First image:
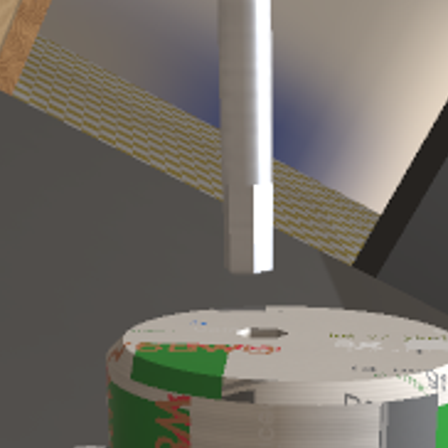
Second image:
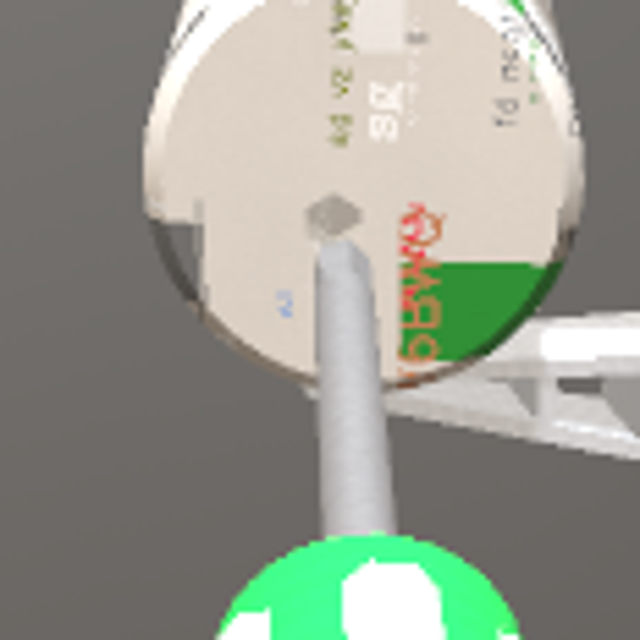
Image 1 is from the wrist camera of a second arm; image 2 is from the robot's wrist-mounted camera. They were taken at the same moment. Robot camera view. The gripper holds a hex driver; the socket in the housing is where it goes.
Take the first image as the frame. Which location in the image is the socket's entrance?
(262, 333)
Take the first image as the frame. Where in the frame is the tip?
(248, 270)
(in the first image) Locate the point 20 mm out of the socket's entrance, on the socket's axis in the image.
(264, 158)
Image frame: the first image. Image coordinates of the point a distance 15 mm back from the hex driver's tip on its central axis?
(246, 135)
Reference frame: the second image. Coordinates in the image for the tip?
(341, 265)
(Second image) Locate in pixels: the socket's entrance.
(333, 225)
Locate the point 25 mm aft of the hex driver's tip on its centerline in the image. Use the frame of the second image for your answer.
(347, 357)
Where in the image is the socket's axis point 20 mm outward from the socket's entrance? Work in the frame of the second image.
(329, 288)
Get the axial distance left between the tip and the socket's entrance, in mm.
7.5
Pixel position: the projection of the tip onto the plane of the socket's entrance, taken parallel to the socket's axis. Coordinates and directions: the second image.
(343, 242)
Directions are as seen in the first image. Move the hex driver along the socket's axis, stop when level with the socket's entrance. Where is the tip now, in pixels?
(247, 334)
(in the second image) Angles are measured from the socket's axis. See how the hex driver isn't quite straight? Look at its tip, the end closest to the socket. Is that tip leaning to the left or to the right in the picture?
Left
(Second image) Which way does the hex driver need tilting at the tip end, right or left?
Right
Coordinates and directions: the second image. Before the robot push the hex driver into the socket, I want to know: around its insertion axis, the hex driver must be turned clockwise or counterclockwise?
Counterclockwise
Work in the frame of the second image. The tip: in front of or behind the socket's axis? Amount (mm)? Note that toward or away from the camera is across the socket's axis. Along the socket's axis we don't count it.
1.7 mm behind
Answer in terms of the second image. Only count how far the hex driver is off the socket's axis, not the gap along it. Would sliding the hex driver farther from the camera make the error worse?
Yes
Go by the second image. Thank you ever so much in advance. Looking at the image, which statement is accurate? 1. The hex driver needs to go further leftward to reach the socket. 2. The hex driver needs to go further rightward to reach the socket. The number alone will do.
1
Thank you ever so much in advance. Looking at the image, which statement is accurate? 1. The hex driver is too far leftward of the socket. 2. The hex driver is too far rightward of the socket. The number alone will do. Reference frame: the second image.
2
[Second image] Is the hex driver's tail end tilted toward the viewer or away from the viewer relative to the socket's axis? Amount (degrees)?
1 degree away
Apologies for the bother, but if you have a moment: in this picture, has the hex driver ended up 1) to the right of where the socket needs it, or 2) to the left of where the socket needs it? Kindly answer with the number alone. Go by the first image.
2
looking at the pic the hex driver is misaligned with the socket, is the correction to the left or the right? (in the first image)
to the right
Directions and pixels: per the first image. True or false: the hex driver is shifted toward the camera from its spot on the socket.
True
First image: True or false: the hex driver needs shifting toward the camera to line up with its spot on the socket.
False
